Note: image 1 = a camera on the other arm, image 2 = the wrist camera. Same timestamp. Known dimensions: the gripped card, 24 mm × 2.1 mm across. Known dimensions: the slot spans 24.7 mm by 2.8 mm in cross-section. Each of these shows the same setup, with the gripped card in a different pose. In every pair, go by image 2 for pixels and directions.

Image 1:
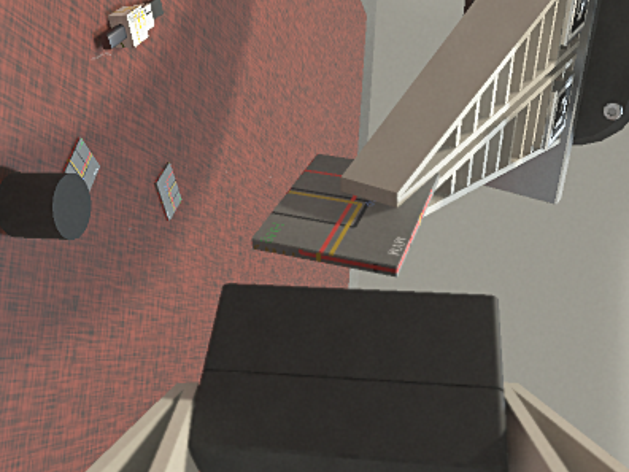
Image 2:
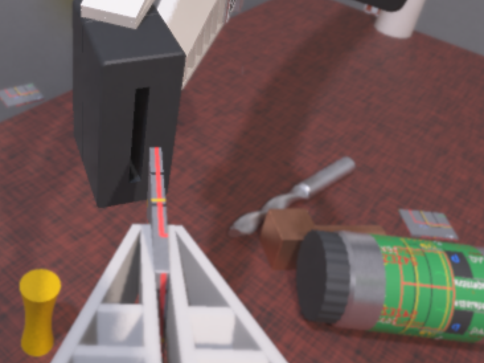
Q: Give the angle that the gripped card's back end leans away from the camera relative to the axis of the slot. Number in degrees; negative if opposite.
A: -18
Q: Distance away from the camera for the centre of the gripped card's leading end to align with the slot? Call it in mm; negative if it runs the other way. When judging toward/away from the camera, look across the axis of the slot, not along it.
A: -6
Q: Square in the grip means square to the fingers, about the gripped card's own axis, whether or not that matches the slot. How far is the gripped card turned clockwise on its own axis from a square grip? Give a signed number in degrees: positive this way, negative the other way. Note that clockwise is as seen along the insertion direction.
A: 0
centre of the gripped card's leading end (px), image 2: [152, 202]
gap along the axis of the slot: 11 mm

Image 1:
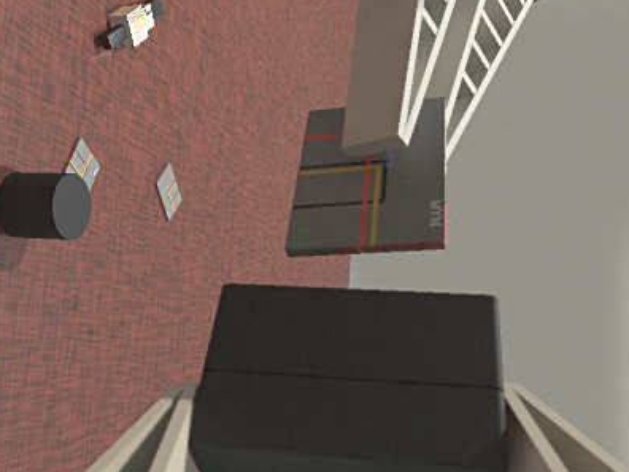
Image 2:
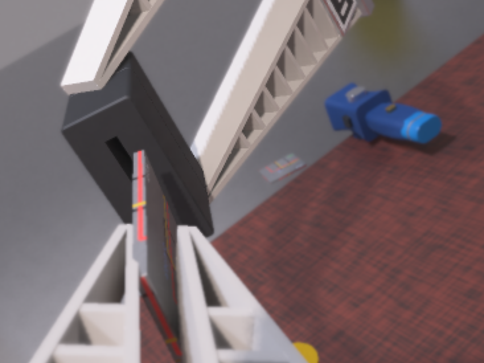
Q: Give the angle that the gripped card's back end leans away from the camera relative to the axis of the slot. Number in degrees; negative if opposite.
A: 0
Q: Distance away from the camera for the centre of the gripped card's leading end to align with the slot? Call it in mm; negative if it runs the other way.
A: 2
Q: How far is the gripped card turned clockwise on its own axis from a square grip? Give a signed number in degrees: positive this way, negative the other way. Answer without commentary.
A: -22
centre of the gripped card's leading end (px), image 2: [161, 202]
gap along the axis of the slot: 9 mm

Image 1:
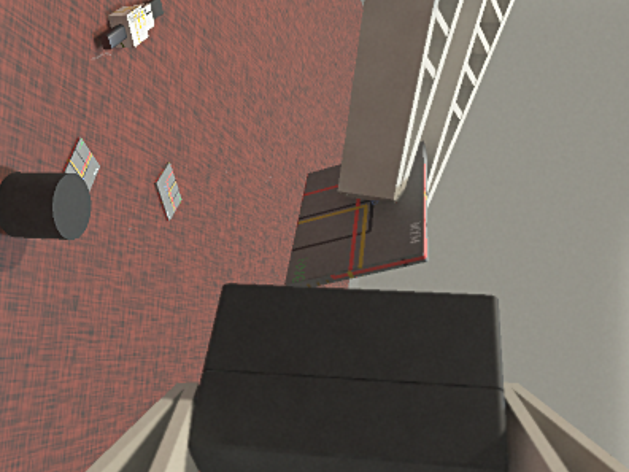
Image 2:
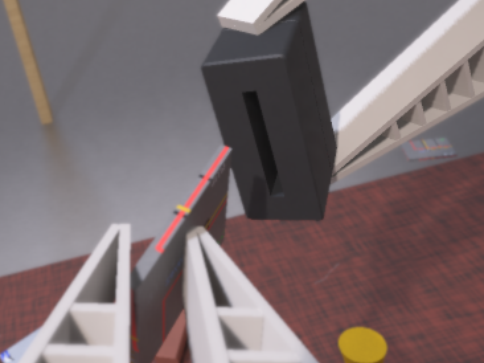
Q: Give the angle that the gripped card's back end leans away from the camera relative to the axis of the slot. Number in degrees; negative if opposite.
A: 5
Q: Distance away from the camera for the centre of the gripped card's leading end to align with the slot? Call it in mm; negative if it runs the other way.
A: -4
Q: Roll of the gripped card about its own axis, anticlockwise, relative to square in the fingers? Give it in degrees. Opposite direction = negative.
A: 4
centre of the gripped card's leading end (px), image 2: [222, 194]
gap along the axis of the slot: 12 mm
